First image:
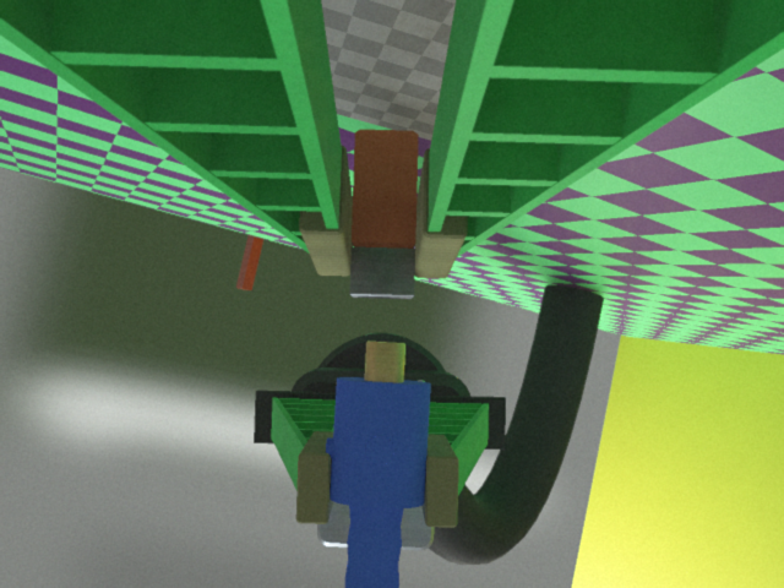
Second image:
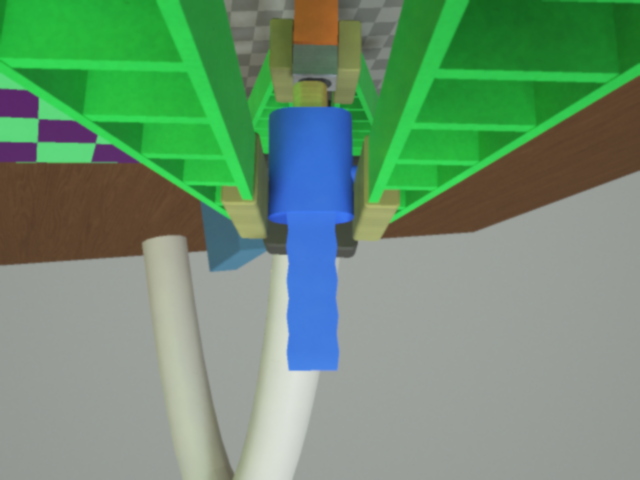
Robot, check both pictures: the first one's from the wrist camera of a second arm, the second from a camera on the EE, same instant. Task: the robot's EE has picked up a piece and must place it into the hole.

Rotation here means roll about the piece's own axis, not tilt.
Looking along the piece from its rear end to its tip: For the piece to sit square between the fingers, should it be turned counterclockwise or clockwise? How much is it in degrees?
0 deg
